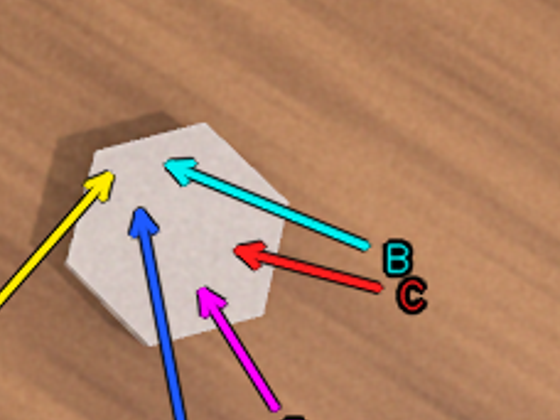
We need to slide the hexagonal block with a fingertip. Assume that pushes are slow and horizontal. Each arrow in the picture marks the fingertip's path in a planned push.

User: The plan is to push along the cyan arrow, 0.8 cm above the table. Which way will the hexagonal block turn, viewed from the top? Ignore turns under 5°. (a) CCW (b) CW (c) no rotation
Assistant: a
